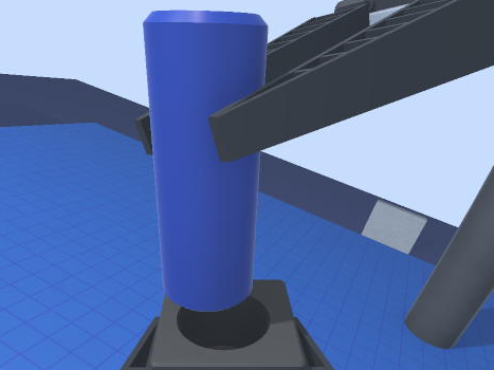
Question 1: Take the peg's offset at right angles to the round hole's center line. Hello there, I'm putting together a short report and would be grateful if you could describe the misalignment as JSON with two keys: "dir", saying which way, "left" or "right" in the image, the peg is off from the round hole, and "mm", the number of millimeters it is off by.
{"dir": "left", "mm": 5}

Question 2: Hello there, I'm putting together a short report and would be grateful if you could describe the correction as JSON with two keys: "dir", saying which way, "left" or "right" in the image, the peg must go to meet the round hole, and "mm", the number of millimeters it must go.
{"dir": "right", "mm": 5}

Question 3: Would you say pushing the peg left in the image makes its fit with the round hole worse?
Yes

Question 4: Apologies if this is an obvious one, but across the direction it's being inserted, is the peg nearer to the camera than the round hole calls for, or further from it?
further
